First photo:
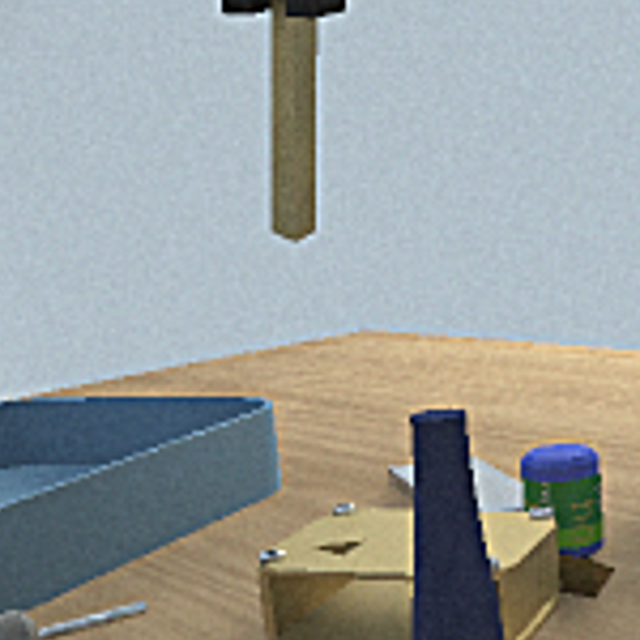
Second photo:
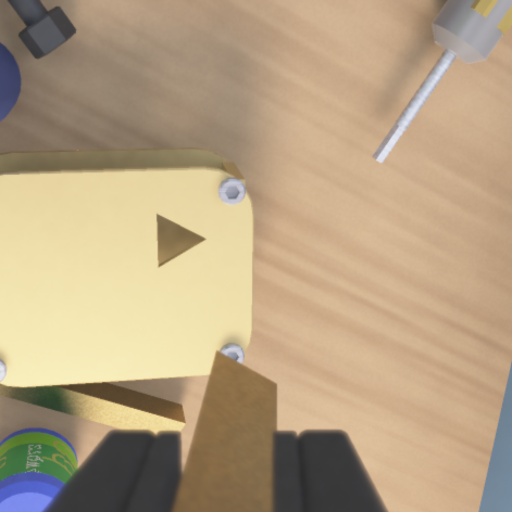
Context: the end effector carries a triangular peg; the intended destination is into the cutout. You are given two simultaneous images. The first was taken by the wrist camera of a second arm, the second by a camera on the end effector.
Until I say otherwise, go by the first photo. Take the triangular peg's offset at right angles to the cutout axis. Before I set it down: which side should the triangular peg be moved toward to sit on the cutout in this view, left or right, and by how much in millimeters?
Right, 3.4 millimeters

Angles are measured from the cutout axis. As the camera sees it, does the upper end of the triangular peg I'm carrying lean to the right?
Yes

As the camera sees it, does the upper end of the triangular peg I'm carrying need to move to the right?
No

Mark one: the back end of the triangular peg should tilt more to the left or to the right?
left

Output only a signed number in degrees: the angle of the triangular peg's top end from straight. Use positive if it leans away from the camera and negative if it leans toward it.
-15

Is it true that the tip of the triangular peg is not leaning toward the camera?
Yes
